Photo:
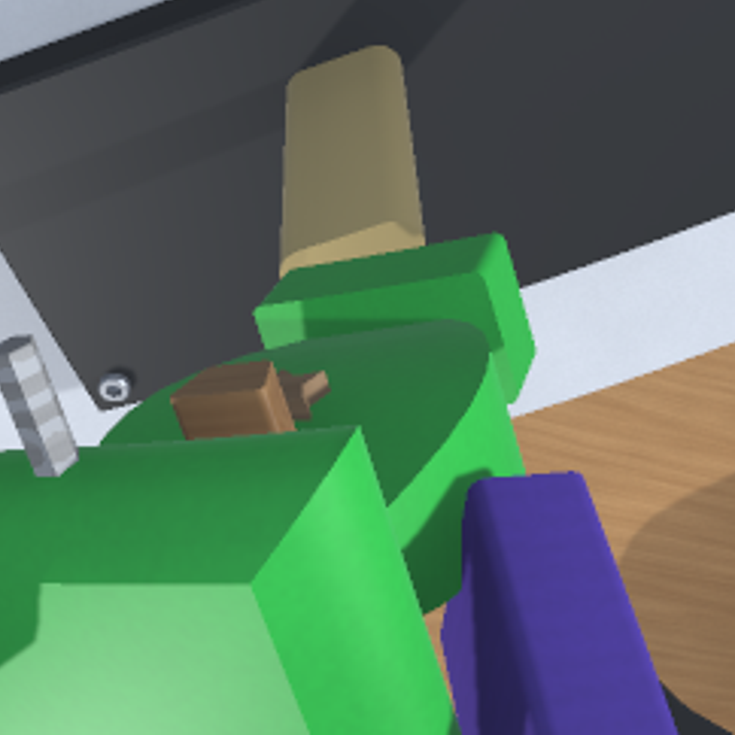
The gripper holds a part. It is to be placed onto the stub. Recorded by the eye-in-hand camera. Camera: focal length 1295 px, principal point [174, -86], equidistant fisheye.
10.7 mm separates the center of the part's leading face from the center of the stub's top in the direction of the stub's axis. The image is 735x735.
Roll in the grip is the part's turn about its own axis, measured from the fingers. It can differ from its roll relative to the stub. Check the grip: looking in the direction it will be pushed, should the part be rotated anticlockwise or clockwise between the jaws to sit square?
It should be rotated clockwise between the jaws.
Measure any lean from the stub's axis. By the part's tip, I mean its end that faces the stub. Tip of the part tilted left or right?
Right
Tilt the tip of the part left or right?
Left
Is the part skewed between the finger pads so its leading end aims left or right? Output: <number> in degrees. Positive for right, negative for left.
+25
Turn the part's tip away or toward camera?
toward
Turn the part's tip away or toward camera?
toward
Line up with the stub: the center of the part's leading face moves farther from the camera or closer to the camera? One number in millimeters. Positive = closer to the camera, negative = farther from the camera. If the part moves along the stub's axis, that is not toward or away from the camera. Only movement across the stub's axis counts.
0
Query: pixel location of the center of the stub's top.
[352, 260]
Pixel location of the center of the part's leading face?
[410, 312]
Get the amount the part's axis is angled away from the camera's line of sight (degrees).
32
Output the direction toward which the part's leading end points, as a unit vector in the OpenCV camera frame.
[0.43, -0.18, 0.89]
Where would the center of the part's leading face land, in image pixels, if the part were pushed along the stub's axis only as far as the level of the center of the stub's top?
[404, 253]
